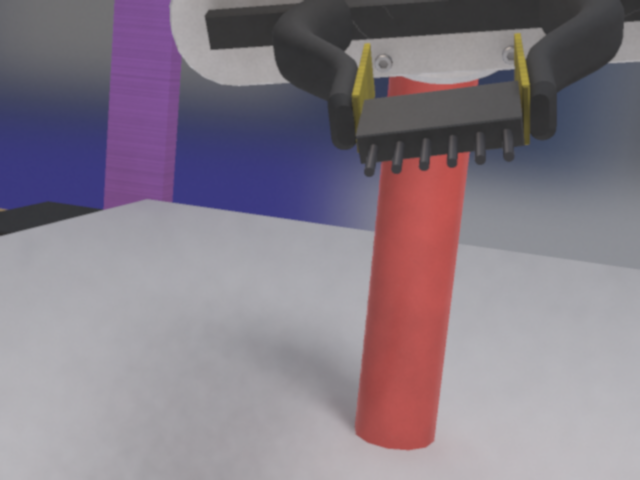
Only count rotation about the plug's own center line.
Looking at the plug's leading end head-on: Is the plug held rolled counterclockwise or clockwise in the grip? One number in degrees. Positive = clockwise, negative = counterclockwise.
-4
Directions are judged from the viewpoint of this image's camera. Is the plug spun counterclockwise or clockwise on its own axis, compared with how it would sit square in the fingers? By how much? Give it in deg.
Counterclockwise, 4 deg
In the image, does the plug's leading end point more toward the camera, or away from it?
Toward
